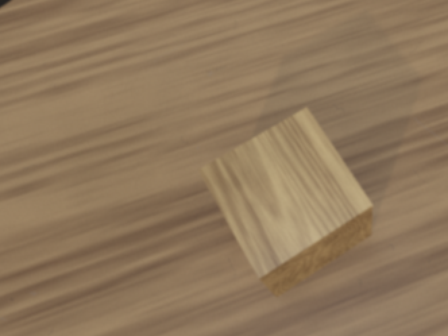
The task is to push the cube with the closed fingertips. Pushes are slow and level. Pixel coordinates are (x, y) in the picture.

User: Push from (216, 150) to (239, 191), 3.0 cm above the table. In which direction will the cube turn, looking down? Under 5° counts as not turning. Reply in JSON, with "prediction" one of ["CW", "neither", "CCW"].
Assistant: {"prediction": "CCW"}
